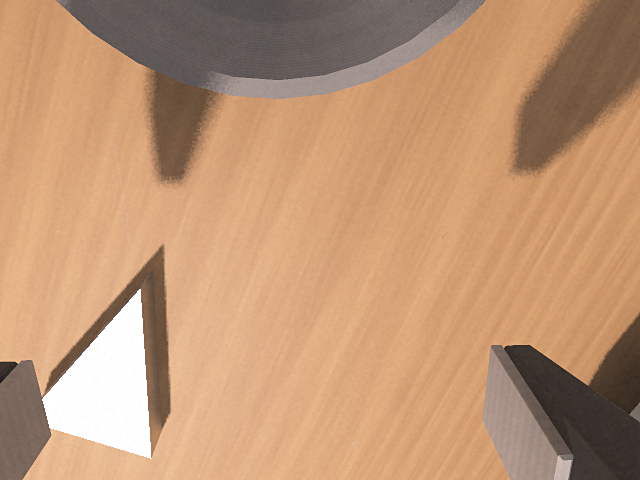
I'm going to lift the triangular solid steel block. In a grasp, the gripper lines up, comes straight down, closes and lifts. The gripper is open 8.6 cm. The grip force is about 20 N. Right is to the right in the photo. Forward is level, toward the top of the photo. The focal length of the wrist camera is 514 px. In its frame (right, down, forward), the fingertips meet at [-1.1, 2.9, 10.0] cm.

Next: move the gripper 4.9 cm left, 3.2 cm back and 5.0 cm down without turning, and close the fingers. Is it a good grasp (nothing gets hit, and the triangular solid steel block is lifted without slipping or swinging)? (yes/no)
yes
